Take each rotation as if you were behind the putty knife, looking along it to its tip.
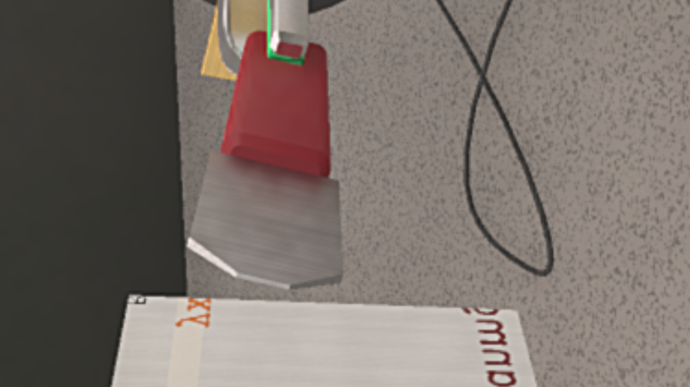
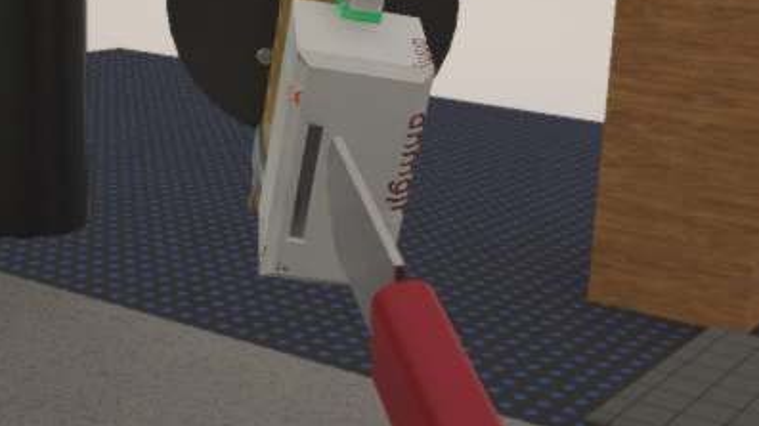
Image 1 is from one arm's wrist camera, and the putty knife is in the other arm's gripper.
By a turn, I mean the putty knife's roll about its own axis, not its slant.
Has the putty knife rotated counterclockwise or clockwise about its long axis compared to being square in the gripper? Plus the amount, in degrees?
Clockwise, 1°
